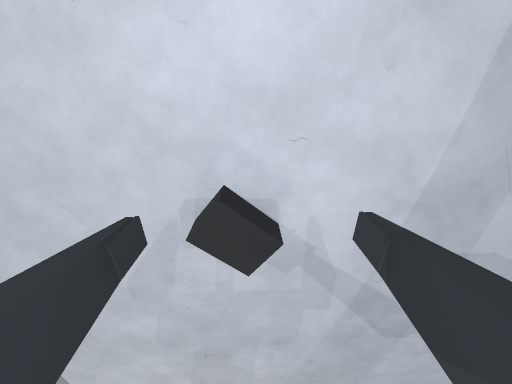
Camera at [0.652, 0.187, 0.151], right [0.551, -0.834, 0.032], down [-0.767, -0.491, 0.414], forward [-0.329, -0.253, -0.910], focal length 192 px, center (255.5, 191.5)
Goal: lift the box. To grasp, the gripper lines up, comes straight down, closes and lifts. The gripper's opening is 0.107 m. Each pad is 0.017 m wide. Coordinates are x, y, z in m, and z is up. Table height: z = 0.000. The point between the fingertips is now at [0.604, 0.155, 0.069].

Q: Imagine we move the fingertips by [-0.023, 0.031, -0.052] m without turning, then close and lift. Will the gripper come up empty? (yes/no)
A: yes

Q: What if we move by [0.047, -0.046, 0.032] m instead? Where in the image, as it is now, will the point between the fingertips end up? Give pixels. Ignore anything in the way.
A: [443, 244]

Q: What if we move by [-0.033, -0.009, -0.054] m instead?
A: [238, 222]
